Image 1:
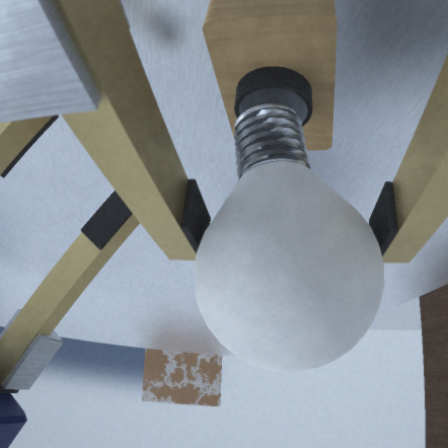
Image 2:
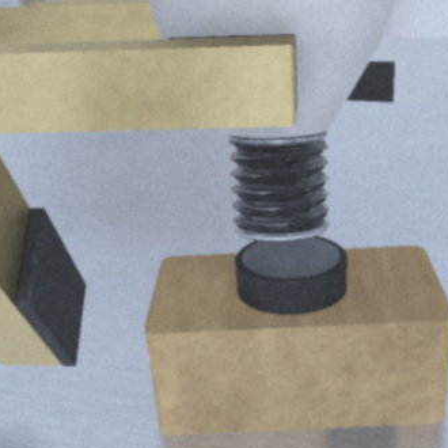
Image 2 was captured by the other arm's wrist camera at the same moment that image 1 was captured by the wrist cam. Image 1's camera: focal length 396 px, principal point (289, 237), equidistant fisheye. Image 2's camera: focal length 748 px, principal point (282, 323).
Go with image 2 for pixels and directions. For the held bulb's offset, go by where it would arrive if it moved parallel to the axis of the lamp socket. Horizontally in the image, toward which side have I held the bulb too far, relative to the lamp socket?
The left.

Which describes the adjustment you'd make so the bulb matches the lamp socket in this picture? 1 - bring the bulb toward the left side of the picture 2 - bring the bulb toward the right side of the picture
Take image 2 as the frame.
2

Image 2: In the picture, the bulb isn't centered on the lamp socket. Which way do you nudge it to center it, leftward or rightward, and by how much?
Rightward, 2.2 mm

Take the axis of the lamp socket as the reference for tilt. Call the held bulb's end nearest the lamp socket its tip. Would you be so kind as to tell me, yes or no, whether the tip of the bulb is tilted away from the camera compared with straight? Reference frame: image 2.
No

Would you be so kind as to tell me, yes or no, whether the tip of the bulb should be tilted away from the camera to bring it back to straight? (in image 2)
Yes

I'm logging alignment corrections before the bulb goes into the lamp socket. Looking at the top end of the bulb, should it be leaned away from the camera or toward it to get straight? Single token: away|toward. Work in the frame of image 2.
toward

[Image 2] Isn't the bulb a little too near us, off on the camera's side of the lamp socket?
Yes

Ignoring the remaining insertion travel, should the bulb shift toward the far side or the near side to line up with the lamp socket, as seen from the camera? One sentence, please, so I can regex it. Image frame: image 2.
It should shift toward the far side.

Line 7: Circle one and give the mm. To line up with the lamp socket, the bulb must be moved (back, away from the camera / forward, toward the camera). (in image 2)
Back, away from the camera, 1.7 mm
